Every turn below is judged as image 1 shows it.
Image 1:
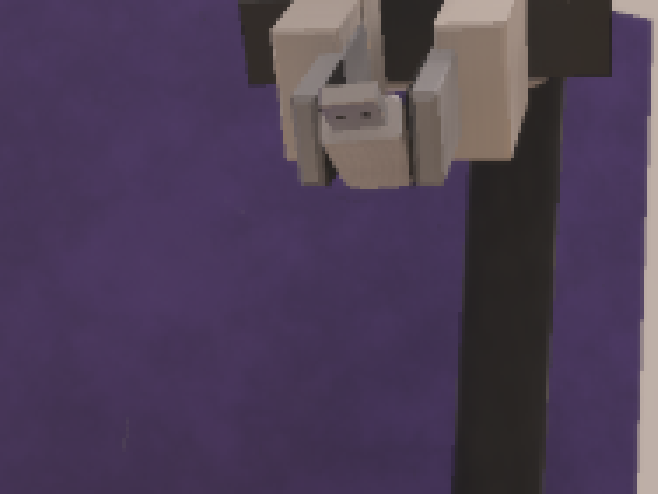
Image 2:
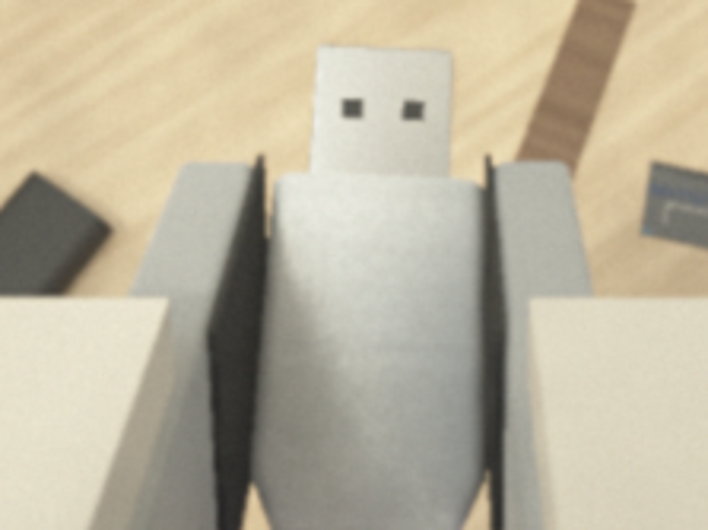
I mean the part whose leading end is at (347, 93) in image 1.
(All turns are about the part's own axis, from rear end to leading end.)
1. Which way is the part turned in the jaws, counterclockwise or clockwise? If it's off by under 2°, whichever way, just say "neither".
Counterclockwise
